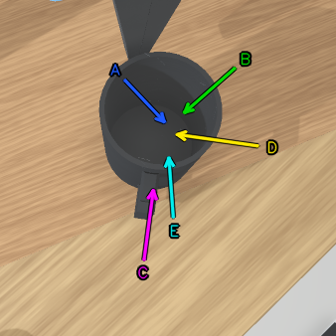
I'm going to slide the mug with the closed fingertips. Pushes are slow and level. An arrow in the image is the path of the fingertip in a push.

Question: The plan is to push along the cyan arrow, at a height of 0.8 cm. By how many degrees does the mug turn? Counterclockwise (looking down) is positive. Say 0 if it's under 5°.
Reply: 15
